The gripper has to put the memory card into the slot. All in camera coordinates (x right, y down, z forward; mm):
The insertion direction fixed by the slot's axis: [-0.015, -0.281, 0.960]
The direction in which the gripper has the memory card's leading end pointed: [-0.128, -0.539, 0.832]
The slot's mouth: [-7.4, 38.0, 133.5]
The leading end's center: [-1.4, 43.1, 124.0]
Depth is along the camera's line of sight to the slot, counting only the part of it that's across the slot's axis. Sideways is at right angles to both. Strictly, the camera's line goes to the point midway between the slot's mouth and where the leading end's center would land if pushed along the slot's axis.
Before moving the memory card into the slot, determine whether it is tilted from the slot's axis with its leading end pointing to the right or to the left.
Left

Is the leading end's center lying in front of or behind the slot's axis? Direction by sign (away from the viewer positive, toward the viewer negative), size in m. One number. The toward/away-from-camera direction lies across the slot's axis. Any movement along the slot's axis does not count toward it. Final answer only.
0.0020

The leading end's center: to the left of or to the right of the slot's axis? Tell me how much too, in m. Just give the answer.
0.0059 m right

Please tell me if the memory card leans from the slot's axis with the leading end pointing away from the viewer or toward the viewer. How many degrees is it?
16.3 degrees toward
